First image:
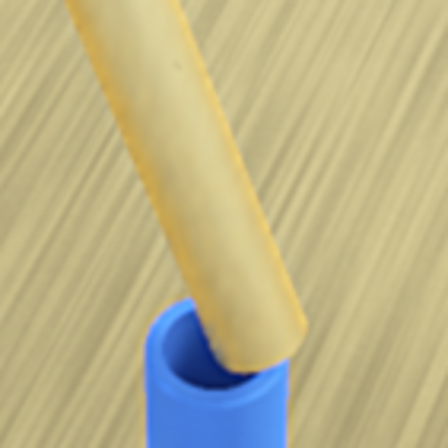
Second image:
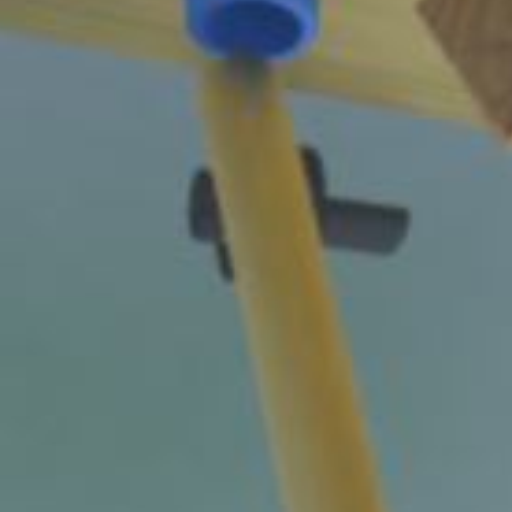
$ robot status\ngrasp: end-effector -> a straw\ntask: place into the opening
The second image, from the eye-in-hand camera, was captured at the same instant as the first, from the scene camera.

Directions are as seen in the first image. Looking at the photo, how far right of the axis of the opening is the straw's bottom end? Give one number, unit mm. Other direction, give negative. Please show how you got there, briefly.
Tip at (260, 336), opening at (216, 347)
Gap along the axis ≈ 3.2 mm
Pushed straight in, it lands at (259, 362)
Its miss has a component of 43.5 px right
Scale that way ≈ 12.84 px/mm
Offset = 43.5 / 12.84 = 3.4 mm
=> 3.4
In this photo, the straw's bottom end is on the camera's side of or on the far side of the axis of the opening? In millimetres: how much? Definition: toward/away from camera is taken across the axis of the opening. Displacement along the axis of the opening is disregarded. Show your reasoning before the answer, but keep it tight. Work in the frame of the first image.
The first image: tip at (260, 336), opening at (216, 347)
The second image: tip at (239, 88), opening at (253, 30)
Let g be the gap along the axis, d the offset away from the first image's camera, and s the offset to the right in the first image
s ≈ 3.4 mm
In the first image it looks 0.8 mm out along the axis: 0.61 g + 0.79 d - 0.01 s = 0.8
In the second image it looks 4.5 mm out along the axis: 0.85 g - 0.01 d + 0.53 s = 4.5
Solving: g = 3.2 mm, d = -1.4 mm
=> Camera's side, 1.4 mm
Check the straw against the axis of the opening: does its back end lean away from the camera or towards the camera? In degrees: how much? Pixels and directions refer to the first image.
Away, 9°
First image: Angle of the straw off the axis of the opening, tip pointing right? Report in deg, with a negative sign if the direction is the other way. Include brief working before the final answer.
Tip at (260, 336)
30 mm back along its center line: (138, 42)
If it were straight, that would be at (265, 71)
The difference has a component of 127.7 px left
At about 14.18 px/mm, that's 127.7 / 14.18 = 9.0 mm
Its back end leans asin(9.0 / 30) = 17° that way, so its tip points right
=> 17
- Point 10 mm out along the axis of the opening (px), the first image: (216, 265)
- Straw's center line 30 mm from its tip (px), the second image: (303, 370)
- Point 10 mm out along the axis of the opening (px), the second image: (258, 144)
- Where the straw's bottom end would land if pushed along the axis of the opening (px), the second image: (237, 53)
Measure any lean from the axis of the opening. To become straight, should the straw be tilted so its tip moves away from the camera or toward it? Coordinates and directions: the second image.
It should be tilted so its tip moves toward the camera.
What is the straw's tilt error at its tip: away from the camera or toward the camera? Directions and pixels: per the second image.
The tip is off by 18° away from the camera.
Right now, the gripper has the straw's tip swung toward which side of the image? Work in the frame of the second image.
Left
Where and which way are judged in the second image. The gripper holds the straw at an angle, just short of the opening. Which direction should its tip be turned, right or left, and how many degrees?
Right, 8 degrees
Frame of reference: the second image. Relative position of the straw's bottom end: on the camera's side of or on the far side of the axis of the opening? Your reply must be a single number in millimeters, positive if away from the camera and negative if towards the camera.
3.4
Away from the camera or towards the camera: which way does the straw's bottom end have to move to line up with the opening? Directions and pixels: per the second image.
Towards
